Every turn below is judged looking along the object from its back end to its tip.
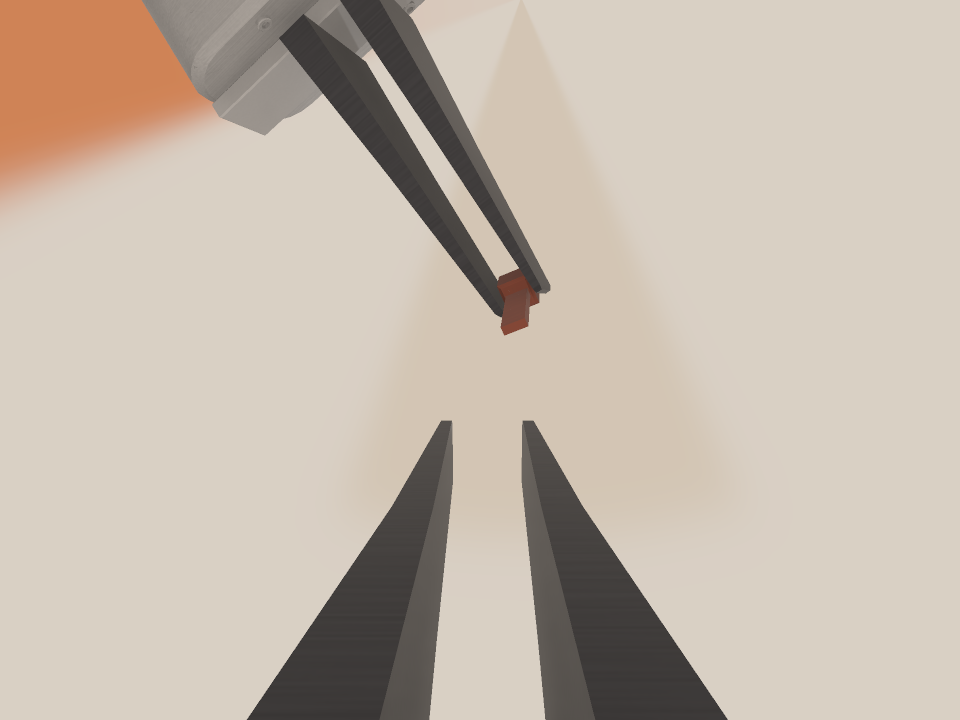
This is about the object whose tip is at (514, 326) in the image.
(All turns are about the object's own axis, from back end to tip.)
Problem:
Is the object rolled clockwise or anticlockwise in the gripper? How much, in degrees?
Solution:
Anticlockwise, 12.8 degrees
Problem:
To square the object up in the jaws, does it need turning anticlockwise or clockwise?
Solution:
Clockwise
